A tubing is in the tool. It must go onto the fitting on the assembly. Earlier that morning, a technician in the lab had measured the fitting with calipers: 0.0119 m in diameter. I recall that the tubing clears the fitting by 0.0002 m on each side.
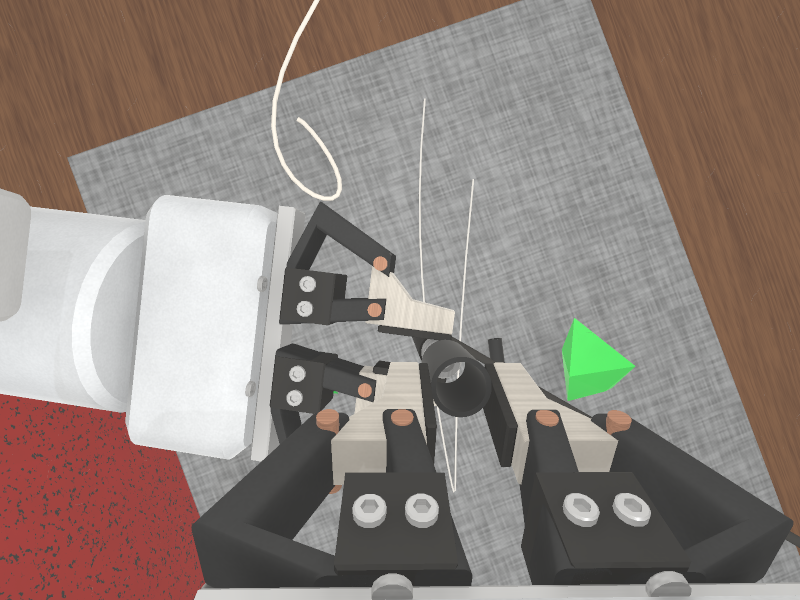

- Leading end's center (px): (445, 363)
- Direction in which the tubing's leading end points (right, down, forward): [-0.03, -0.05, 1.00]
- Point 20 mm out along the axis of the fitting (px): (455, 377)
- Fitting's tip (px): (445, 362)
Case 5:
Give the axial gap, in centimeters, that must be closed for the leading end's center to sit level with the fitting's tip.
Can't tell exactly when looking along the axis: roughly 0.00 to 0.80 cm. A look from the side would settle it.
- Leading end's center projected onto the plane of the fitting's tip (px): (445, 363)
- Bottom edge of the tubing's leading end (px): (445, 387)
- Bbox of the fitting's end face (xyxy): [430, 347, 459, 377]
